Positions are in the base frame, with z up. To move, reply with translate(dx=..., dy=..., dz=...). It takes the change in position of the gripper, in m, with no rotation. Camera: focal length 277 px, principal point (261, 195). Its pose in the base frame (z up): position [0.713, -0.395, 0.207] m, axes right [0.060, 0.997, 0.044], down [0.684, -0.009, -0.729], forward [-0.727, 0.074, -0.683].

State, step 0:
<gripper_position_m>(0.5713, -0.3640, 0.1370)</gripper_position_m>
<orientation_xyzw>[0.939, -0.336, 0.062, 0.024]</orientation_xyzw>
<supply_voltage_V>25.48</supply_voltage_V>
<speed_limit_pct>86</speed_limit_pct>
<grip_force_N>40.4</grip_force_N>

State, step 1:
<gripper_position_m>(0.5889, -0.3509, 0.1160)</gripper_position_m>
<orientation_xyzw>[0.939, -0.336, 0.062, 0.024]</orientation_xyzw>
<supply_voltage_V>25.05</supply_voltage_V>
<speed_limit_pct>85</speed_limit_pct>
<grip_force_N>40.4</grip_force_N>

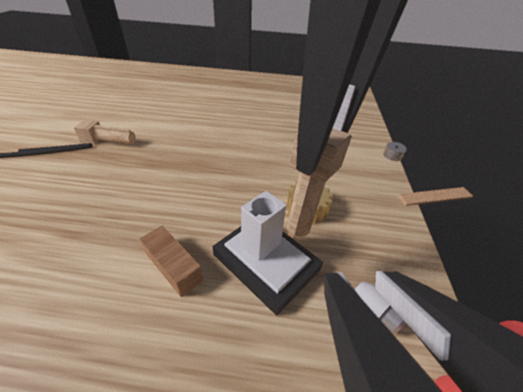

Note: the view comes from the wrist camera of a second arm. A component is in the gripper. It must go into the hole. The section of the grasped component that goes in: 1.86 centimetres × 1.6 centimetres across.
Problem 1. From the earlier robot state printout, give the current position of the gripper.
(0.5889, -0.3509, 0.1160)
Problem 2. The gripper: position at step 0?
(0.5713, -0.3640, 0.1370)
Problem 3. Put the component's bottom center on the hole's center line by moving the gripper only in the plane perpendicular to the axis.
translate(dx=-0.0223, dy=-0.0215, dz=0.0000)
